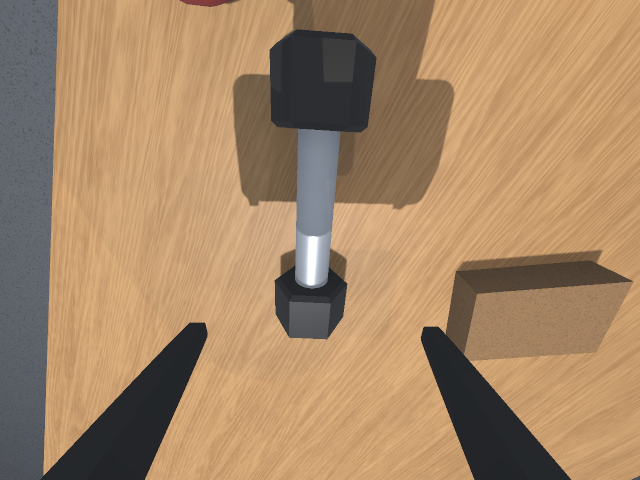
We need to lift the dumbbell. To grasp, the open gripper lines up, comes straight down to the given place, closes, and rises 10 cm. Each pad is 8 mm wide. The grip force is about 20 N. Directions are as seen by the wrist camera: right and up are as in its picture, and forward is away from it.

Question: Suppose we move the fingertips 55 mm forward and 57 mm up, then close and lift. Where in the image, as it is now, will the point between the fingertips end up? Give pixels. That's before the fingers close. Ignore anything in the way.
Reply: (316, 214)

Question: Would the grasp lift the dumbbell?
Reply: Yes

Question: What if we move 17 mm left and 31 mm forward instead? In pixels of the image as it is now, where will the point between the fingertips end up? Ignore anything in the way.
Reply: (286, 309)

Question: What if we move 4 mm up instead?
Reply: (314, 320)

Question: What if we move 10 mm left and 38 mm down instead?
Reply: (291, 415)

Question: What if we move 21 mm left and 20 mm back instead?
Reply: (254, 350)

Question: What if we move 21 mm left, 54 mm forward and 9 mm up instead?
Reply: (284, 285)

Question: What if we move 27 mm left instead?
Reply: (252, 330)

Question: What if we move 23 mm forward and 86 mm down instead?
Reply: (315, 473)
